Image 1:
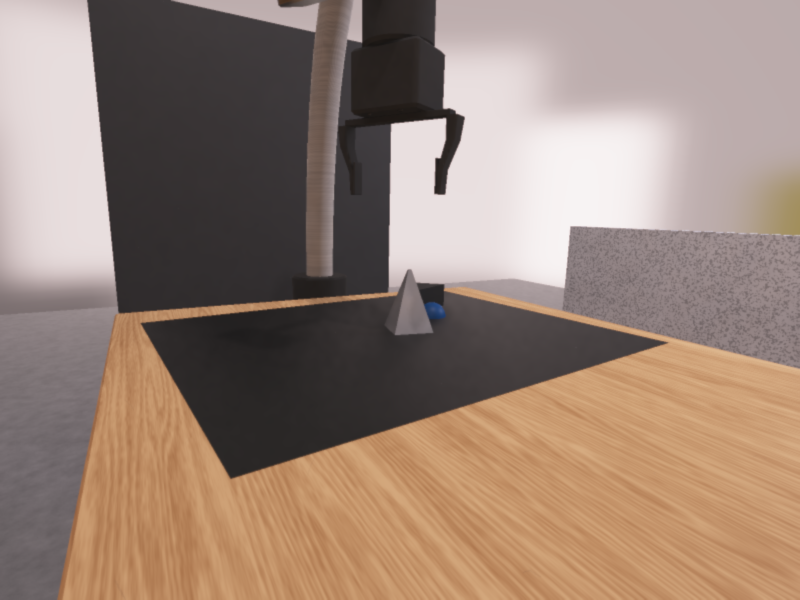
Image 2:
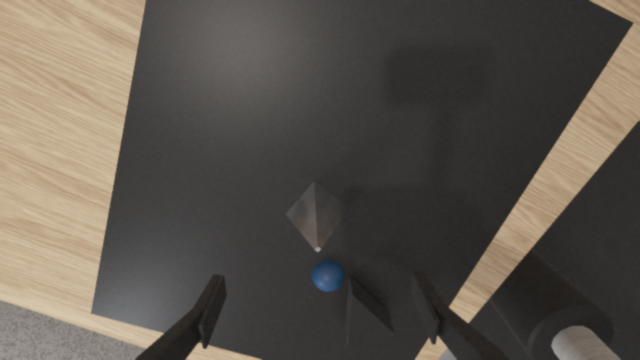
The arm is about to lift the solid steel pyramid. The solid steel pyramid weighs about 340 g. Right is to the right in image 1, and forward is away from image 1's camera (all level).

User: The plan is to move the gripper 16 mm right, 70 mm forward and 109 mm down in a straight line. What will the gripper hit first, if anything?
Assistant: Nothing
